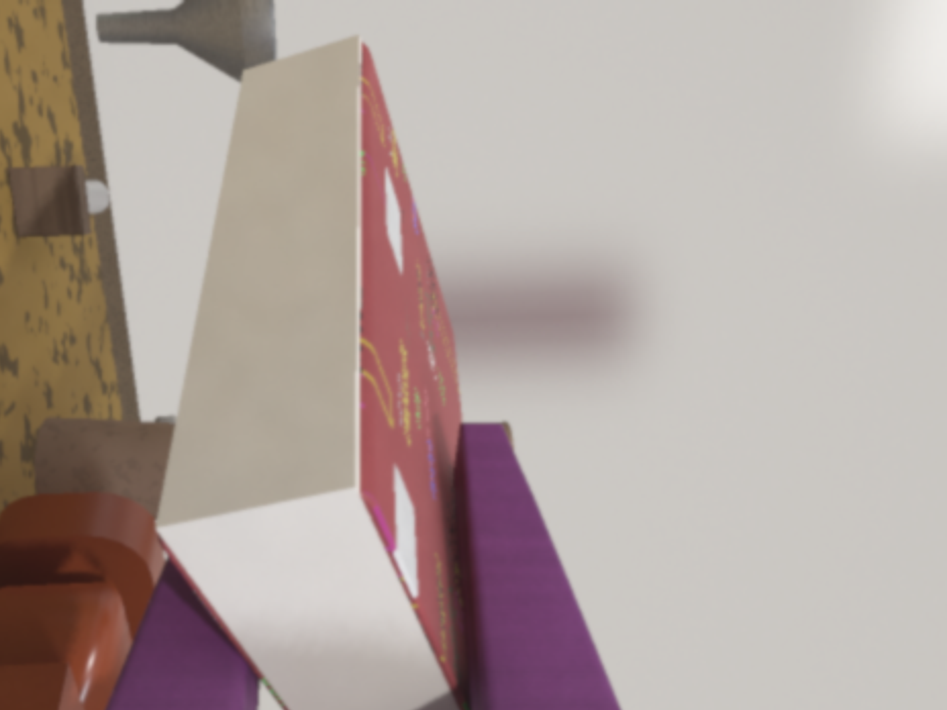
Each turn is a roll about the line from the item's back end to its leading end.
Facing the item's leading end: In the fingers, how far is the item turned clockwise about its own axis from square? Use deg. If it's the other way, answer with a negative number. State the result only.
17

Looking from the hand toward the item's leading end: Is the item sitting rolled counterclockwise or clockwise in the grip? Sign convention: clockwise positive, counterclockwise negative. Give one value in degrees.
-17
